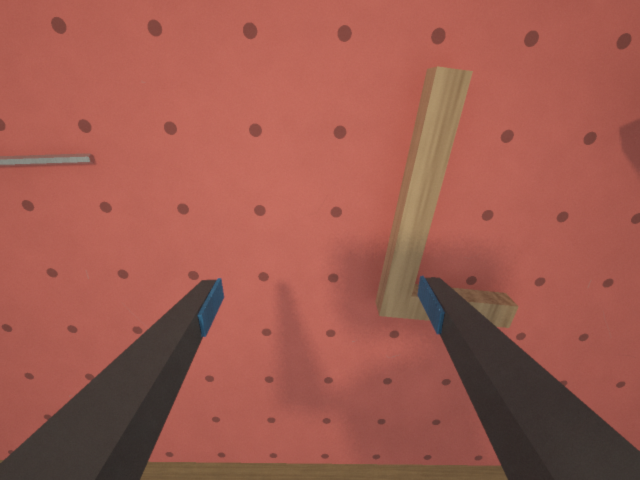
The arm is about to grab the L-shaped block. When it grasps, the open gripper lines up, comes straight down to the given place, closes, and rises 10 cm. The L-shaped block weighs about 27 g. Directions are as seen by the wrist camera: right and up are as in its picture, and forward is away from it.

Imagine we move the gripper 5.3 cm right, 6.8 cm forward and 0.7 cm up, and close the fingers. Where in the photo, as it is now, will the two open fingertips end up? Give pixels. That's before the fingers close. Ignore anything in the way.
(354, 257) and (476, 255)

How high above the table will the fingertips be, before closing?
1.2 cm

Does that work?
Yes
